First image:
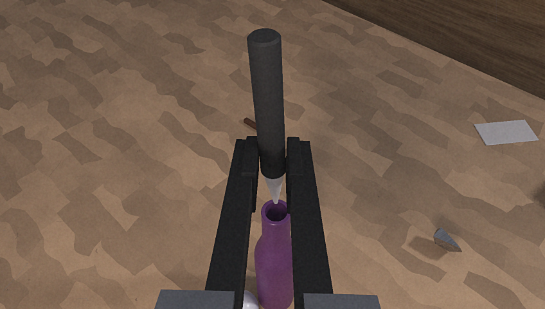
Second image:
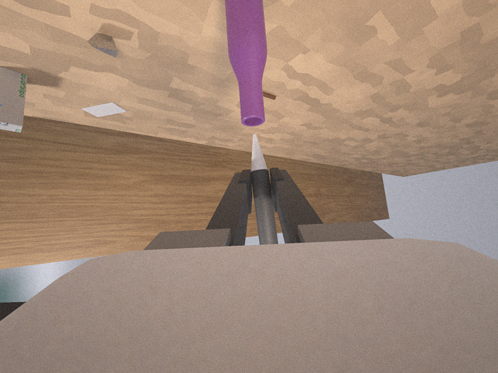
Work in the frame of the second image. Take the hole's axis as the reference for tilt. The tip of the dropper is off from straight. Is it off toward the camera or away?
toward

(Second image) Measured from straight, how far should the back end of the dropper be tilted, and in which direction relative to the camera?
6°, toward the camera

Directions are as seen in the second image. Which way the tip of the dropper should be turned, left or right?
It should be turned to the right.

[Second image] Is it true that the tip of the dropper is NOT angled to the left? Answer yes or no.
no
